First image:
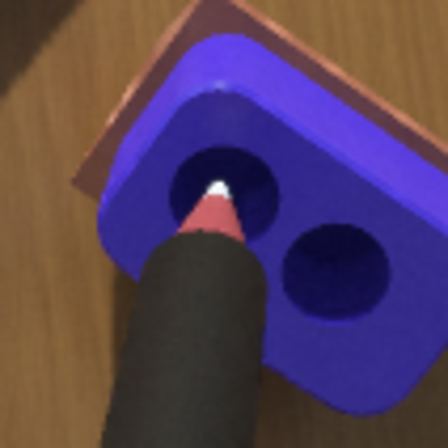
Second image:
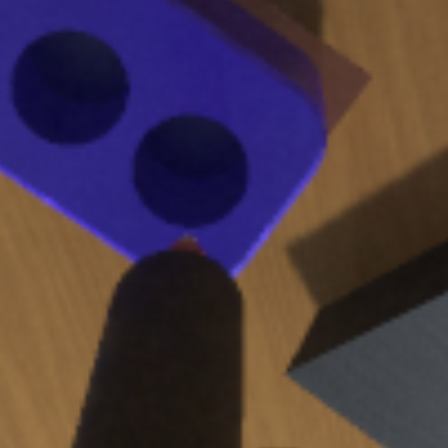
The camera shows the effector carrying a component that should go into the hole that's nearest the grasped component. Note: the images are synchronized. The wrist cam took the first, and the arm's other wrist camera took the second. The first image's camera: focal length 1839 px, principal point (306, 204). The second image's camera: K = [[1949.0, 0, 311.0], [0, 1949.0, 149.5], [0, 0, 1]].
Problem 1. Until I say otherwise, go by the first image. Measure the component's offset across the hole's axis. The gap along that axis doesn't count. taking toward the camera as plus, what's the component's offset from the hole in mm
+6.0 mm

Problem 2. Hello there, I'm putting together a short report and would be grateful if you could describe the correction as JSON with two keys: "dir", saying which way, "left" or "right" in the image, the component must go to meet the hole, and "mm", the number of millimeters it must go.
{"dir": "right", "mm": 1.0}

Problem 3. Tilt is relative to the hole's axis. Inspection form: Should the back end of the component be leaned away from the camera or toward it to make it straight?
The back end should be leaned 3° toward the camera.

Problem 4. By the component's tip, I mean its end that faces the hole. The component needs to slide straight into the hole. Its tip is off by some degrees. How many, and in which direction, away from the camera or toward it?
3 degrees, toward the camera.
